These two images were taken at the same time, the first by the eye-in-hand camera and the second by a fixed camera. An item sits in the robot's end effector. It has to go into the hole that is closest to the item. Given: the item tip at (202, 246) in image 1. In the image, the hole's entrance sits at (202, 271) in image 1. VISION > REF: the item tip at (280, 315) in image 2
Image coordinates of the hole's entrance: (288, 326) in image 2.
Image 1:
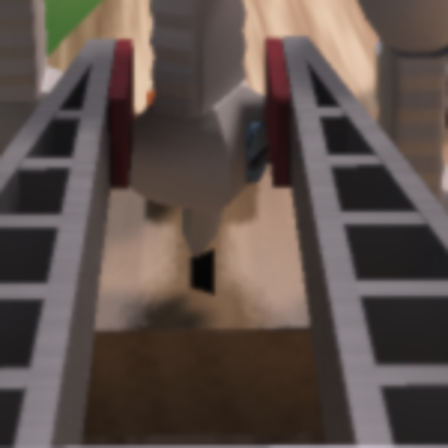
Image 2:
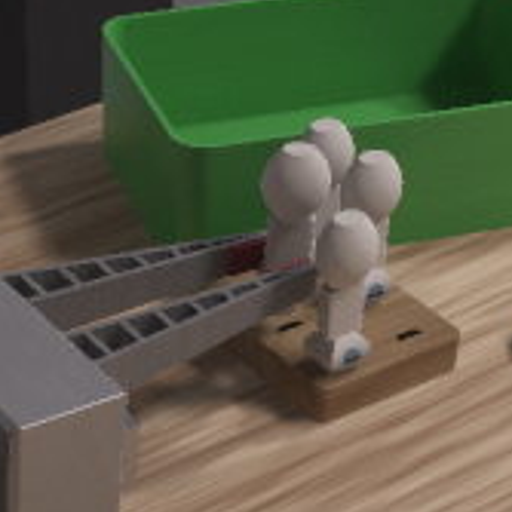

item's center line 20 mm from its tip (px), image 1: (200, 97)
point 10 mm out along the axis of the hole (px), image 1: (201, 202)
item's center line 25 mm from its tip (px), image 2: (287, 253)
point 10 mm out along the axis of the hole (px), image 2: (290, 302)
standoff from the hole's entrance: 6 mm
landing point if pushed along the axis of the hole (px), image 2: (279, 329)
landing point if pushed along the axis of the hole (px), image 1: (202, 288)

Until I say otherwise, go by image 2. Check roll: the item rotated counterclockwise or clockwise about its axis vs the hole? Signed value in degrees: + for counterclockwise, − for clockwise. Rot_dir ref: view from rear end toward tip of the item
-25

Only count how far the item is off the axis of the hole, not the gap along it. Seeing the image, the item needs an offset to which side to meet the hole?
The right

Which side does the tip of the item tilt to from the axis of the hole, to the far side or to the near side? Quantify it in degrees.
1° to the near side

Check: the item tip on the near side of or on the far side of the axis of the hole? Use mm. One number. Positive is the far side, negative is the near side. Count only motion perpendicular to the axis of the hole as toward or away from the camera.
-2

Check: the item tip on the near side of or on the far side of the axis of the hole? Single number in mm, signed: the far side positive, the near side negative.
-2
